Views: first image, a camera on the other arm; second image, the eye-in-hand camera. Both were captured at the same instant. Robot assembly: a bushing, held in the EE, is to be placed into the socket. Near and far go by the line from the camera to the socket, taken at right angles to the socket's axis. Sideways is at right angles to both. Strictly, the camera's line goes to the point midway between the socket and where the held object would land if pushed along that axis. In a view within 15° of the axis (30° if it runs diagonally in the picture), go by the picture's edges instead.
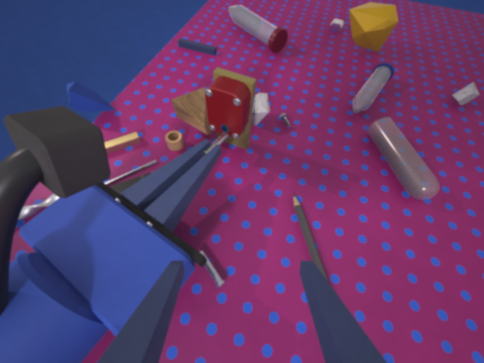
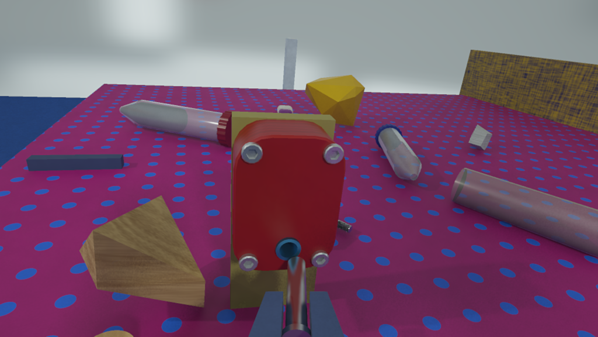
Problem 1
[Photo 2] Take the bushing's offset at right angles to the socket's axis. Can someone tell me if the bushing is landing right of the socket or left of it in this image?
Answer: It's landing right of it.
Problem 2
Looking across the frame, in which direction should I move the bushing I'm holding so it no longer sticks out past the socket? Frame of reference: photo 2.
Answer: To the left.
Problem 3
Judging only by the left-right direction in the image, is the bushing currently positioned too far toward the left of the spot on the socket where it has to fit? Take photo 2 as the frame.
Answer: No
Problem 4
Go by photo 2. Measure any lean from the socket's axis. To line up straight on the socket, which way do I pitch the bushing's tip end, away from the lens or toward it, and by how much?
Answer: Toward the lens, 3.9°
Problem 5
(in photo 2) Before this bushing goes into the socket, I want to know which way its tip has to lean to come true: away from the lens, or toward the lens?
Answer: Toward the lens
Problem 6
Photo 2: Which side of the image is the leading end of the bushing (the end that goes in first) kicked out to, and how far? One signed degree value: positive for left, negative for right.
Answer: -9.7°
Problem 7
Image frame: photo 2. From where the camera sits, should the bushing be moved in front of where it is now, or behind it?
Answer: in front
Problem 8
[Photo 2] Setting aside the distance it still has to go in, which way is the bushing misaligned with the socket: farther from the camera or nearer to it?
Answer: Farther
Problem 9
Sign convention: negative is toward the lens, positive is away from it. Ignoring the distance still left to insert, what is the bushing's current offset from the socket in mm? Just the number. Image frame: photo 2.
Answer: 5
